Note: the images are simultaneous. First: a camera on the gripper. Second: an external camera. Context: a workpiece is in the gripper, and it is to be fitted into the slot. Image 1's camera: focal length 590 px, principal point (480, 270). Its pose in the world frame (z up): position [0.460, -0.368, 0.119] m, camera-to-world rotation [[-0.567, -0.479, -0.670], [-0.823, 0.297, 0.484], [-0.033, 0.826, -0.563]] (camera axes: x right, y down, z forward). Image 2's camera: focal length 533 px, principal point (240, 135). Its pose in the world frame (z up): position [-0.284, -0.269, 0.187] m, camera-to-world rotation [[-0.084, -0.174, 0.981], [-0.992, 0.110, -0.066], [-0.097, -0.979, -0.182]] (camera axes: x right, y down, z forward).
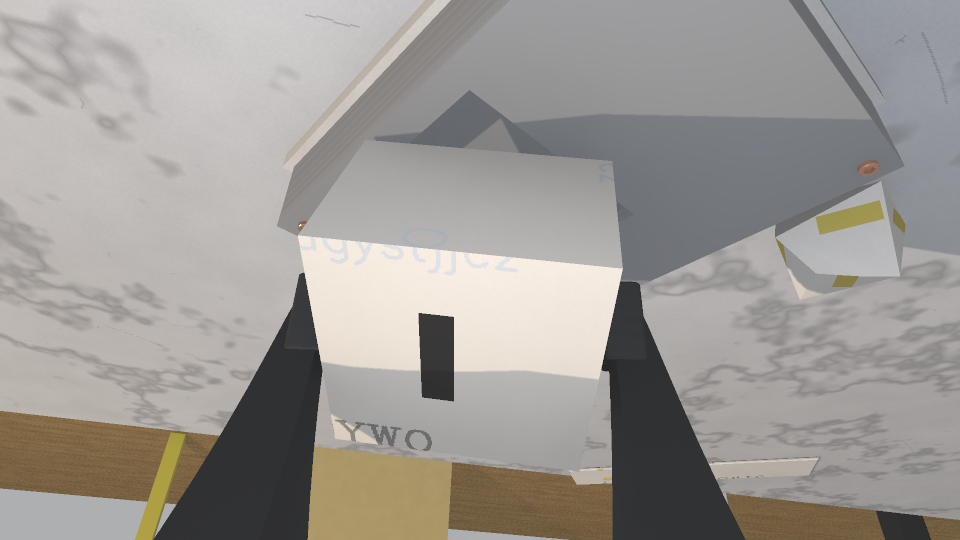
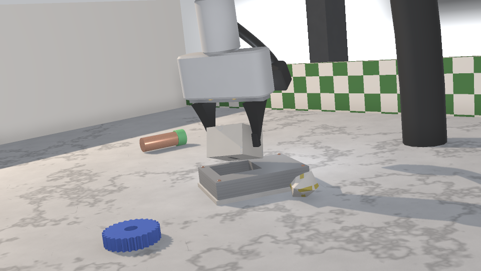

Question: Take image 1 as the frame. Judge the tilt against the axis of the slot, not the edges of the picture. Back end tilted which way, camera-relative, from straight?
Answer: Toward the camera.
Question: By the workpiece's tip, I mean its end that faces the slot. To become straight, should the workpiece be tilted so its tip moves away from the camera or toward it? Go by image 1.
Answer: It should be tilted so its tip moves toward the camera.
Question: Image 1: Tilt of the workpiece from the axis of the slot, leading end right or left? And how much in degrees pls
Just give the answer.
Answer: 6° right
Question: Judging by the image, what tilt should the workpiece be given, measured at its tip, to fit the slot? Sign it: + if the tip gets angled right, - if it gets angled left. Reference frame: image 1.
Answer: -6°
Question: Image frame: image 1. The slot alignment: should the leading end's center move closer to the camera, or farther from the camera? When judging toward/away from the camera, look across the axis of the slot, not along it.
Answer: Farther
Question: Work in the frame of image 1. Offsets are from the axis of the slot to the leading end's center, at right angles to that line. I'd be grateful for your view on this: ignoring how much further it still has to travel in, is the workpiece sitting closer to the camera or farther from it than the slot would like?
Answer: closer
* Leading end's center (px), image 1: (482, 252)
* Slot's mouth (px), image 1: (478, 215)
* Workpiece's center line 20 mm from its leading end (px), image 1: (469, 306)
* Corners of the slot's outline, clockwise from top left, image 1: (327, 215), (469, 89), (634, 214), (484, 295)
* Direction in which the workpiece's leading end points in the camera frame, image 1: [0.14, -0.59, 0.80]
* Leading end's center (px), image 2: (235, 157)
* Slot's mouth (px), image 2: (234, 167)
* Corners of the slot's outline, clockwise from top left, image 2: (209, 166), (248, 160), (262, 168), (220, 175)
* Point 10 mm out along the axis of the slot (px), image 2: (234, 159)
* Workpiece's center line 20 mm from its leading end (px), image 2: (235, 142)
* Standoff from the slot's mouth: 12.3 mm
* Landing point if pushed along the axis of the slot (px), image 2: (236, 167)
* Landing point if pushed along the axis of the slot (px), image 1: (484, 211)
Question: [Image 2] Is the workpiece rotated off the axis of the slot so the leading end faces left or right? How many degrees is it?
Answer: 5° left
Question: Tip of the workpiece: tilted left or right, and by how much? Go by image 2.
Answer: Left by 5°
